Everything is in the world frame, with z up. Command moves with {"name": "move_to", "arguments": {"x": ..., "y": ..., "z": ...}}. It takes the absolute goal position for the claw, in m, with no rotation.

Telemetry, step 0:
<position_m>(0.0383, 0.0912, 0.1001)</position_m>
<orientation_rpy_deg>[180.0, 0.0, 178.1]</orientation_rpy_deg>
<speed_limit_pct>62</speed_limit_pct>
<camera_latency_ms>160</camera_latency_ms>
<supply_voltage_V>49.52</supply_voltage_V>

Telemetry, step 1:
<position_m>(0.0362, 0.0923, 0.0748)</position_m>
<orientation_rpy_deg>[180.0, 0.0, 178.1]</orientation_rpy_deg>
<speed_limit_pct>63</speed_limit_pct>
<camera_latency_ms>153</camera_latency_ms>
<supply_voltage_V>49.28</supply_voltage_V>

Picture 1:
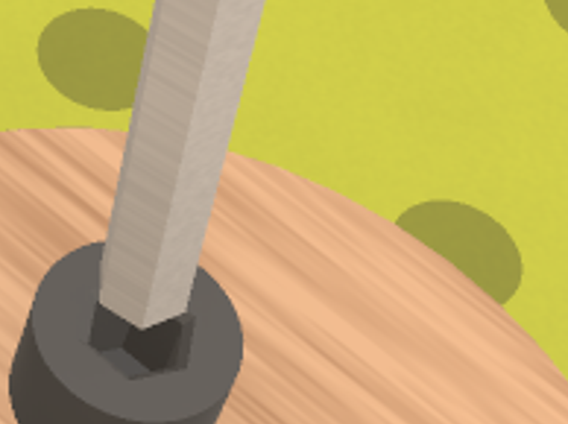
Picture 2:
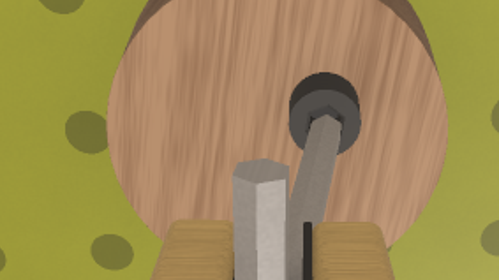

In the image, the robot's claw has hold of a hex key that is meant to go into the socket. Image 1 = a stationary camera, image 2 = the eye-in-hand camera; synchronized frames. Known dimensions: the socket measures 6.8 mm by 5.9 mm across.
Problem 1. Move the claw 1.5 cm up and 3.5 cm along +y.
{"name": "move_to", "arguments": {"x": 0.0362, "y": 0.1273, "z": 0.0898}}
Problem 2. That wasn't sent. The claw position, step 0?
(0.0383, 0.0912, 0.1001)
